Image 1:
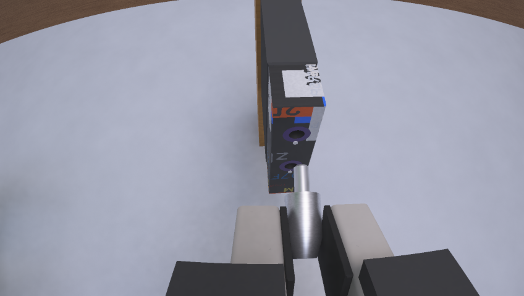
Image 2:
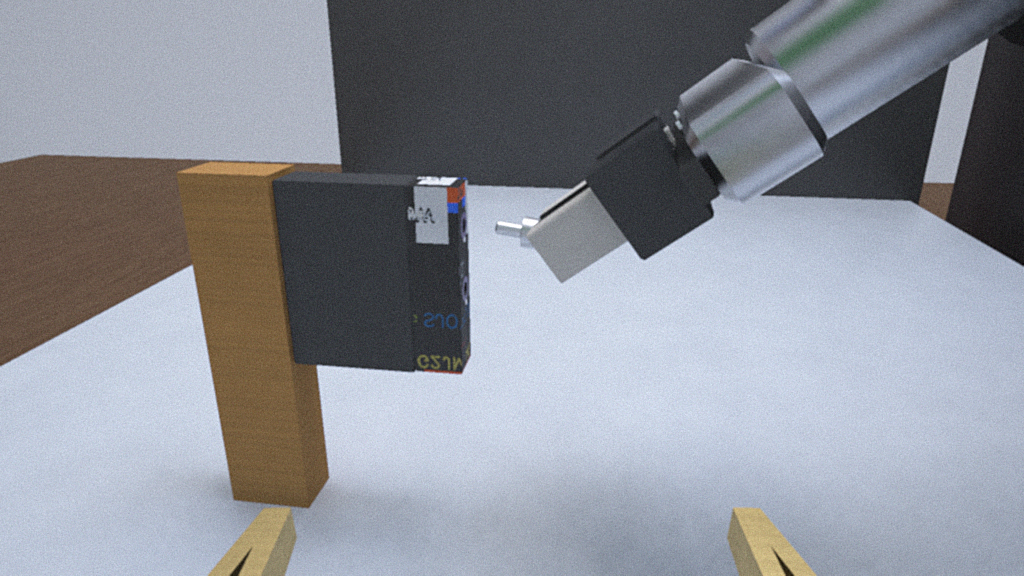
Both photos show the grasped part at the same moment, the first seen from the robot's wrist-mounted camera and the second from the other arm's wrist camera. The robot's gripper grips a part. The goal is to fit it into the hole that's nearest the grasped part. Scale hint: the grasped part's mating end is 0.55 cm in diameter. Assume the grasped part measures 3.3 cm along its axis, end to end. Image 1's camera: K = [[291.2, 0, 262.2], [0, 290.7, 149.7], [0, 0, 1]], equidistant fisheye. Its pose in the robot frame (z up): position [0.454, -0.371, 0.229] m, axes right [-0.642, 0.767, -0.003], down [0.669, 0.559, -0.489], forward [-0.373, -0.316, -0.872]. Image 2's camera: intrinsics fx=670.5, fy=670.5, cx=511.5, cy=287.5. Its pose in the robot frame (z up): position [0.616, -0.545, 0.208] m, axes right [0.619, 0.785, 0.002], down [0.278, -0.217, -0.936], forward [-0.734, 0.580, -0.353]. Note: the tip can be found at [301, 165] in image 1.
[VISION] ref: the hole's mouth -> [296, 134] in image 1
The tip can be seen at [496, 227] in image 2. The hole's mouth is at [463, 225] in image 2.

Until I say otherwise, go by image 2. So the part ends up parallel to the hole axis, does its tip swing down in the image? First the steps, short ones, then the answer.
Tip at [496, 227]
10 mm back along its center line: [520, 231]
If it were straight, that would be at [521, 228]
The difference has a component of 3.3 px down in the image
At about 2.55 px/mm, that's 3.3 / 2.55 = 1.3 mm
Its back end leans asin(1.3 / 10) = 7° that way, so its tip points up in the image
Answer: Yes

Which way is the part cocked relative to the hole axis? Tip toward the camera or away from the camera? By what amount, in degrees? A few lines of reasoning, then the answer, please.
If it were straight, the part would be seen about 80° from end-on
It's seen about 79° from end-on
Its back end leans 80 - 79 = 1° toward the camera, so its tip points away from the camera
Answer: Away, 1°

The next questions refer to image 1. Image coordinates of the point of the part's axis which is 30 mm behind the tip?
[304, 251]

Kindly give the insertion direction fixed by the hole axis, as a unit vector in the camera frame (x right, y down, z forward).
[-0.05, -0.87, 0.49]

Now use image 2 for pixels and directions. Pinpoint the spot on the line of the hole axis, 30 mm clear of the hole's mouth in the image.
[538, 228]

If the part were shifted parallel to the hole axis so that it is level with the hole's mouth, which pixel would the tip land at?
[463, 225]

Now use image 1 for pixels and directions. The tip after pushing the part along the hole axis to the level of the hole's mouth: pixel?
[297, 134]

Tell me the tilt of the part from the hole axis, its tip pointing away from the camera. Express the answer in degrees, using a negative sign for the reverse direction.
-6
